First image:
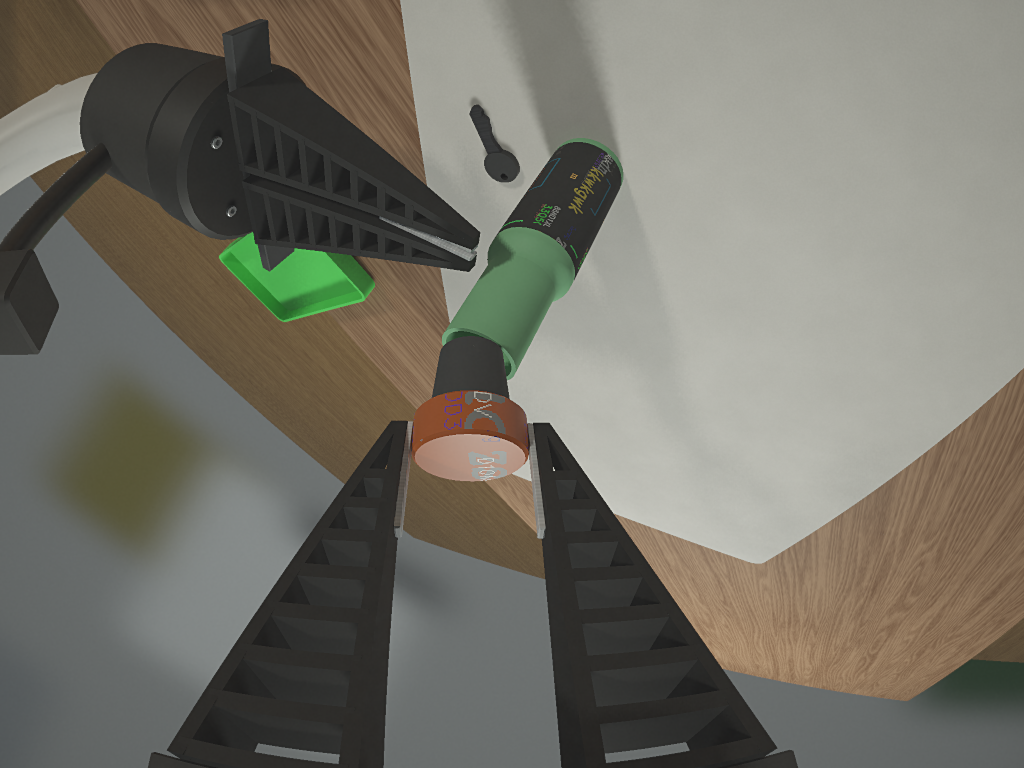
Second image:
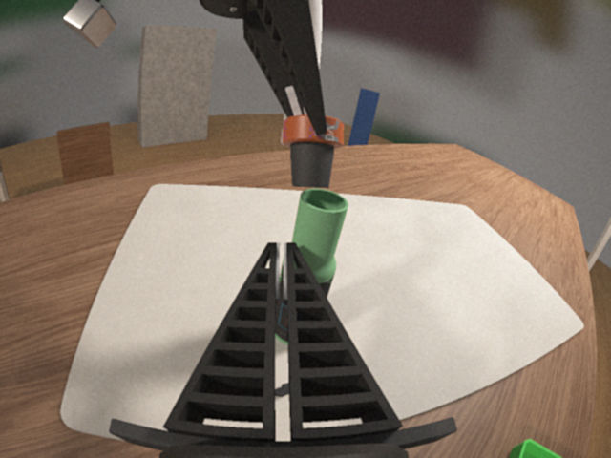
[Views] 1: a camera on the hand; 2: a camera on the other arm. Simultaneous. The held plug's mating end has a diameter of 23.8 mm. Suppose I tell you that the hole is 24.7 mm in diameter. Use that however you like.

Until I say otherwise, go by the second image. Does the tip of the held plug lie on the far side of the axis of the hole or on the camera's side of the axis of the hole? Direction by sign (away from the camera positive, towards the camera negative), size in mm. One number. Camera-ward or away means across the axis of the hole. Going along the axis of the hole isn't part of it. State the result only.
-1.7

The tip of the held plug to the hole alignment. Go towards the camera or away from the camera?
Away

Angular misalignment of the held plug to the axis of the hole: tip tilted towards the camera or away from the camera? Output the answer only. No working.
Towards

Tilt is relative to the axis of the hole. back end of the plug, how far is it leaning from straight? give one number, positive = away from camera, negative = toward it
+24°

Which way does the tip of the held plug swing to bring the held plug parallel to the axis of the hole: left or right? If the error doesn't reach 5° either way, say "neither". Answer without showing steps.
Left

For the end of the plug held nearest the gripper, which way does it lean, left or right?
left
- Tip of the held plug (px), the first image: (471, 355)
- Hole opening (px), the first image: (478, 355)
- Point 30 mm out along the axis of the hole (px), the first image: (436, 428)
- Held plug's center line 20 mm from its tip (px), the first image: (470, 410)
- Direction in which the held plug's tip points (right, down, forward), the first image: [-0.03, -0.84, 0.55]
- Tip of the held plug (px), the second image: (310, 187)
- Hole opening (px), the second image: (324, 199)
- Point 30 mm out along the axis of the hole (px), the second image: (335, 148)
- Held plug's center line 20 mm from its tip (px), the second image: (312, 150)
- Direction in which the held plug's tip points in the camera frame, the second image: [-0.04, 0.99, 0.11]
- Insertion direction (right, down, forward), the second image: [-0.17, 0.84, 0.51]
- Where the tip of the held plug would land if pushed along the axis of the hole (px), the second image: (308, 197)
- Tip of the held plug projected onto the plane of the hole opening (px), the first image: (479, 341)

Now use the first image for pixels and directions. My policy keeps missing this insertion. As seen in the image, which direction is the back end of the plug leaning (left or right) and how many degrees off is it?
Right, 23 degrees

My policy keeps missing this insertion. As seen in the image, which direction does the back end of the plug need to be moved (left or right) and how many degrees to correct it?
Left, 23 degrees
